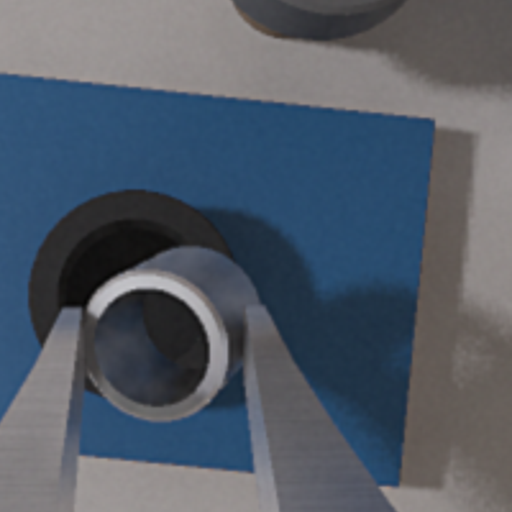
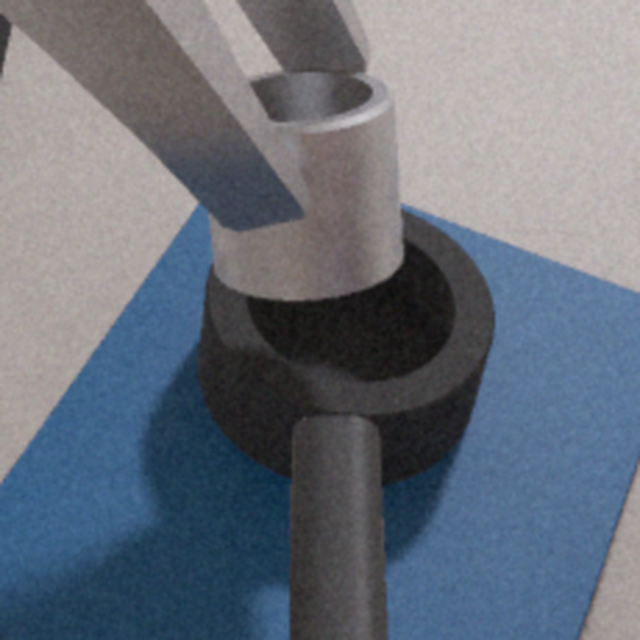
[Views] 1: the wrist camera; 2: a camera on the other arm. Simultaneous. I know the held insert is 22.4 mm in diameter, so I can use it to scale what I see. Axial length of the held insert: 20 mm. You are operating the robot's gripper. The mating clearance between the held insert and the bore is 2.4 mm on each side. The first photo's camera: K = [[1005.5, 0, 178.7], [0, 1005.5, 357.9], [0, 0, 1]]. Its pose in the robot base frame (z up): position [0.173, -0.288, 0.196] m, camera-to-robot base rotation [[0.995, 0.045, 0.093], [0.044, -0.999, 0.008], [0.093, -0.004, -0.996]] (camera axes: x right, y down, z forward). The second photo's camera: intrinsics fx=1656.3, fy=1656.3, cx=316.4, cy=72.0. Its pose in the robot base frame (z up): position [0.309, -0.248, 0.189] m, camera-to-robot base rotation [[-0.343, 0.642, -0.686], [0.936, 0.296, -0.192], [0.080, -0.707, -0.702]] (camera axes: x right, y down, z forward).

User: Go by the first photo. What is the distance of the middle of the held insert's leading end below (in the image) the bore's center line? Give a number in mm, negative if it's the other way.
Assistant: +4
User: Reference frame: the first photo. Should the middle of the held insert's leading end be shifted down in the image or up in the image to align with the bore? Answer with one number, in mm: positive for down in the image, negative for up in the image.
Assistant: -4
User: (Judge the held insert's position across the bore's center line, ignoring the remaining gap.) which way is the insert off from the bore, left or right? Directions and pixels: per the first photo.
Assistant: right
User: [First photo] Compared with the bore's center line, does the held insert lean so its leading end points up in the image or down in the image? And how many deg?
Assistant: 16° up
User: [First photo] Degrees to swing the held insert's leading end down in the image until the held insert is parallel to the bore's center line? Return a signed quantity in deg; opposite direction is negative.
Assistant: +16
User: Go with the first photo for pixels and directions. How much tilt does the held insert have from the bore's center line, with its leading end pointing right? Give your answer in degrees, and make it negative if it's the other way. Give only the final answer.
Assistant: +19
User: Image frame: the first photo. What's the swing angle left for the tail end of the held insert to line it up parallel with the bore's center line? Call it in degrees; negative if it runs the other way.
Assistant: -19
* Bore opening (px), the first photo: [134, 295]
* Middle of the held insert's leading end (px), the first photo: [193, 315]
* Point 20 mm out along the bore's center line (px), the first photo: [130, 285]
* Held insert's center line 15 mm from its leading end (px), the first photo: [163, 338]
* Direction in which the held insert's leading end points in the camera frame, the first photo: [0.31, -0.26, 0.91]
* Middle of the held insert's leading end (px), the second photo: [308, 258]
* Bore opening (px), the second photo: [351, 298]
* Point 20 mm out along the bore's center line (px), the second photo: [371, 187]
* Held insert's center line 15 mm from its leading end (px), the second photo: [299, 139]
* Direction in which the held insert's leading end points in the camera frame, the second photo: [0.07, 0.95, 0.30]
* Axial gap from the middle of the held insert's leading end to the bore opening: 16 mm
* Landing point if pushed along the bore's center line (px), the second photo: [295, 344]
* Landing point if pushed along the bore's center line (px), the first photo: [191, 320]
